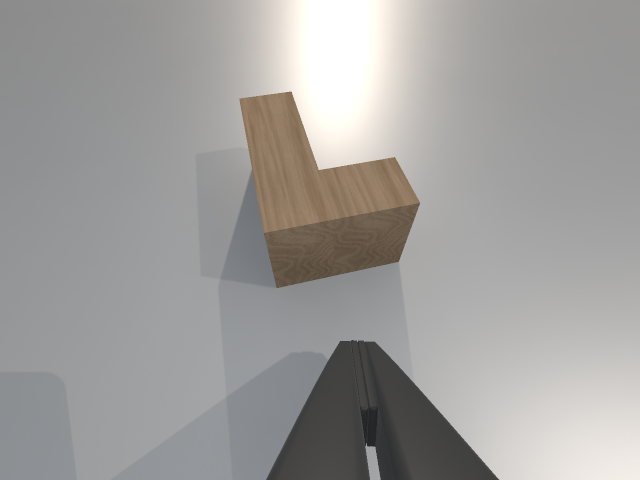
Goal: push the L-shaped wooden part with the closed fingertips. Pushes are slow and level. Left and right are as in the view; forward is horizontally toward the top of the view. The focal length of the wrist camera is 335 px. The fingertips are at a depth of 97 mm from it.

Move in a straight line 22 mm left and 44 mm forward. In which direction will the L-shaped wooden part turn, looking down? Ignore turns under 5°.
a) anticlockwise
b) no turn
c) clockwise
c

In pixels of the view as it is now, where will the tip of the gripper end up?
(287, 232)

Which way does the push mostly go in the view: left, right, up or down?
up
